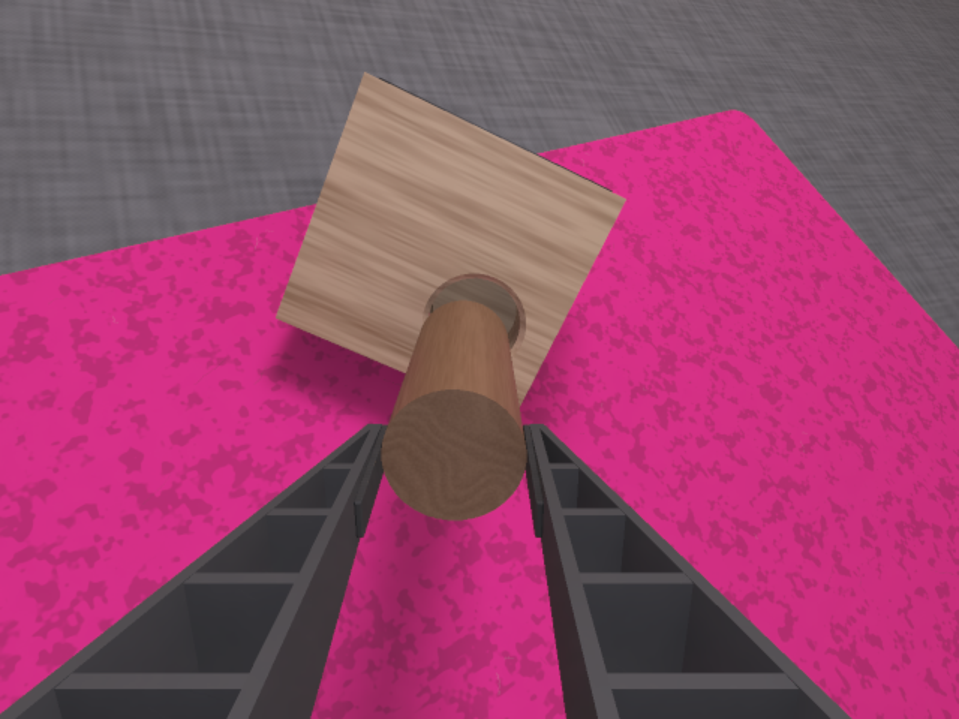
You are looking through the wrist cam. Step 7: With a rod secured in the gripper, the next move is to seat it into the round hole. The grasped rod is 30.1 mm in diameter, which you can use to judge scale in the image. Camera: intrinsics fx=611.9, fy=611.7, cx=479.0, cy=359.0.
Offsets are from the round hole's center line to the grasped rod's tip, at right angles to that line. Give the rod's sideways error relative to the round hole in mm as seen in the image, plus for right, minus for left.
-3.2 mm
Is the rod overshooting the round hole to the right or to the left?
left
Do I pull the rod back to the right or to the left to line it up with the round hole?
right
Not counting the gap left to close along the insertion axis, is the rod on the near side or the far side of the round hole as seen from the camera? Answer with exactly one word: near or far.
far
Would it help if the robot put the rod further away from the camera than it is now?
No
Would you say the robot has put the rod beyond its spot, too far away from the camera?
Yes
